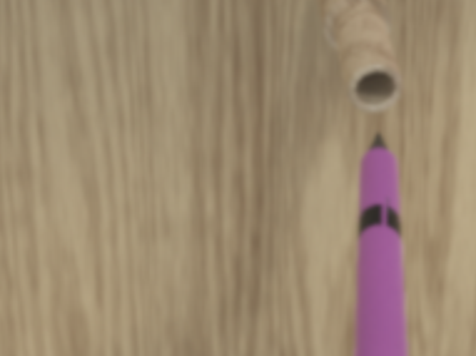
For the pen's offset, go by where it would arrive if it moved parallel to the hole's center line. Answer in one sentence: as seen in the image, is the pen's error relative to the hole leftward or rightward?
Its error is leftward.

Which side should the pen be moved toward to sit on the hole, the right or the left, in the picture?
right

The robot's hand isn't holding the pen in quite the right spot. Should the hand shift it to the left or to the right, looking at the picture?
It should shift it to the right.

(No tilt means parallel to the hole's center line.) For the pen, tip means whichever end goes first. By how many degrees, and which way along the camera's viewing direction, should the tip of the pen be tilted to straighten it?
15° toward the camera

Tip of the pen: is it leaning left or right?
Right.

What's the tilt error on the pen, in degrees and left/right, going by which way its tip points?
5° right

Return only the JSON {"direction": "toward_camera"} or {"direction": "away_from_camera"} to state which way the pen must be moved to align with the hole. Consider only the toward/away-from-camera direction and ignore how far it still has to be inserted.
{"direction": "toward_camera"}

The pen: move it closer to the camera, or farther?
Closer

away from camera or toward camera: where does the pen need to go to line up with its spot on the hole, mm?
toward camera, 6.6 mm
